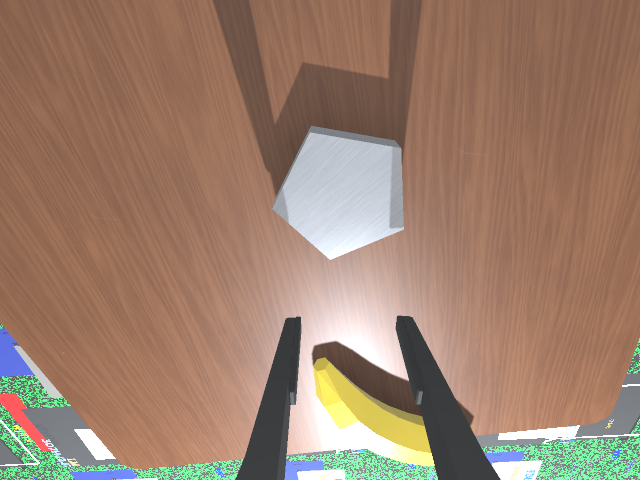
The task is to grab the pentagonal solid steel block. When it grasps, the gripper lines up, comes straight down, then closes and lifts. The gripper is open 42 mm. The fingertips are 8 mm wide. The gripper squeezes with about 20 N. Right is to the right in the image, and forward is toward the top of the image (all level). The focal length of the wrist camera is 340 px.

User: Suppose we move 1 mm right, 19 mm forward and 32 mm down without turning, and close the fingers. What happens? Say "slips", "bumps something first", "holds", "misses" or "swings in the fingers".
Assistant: slips
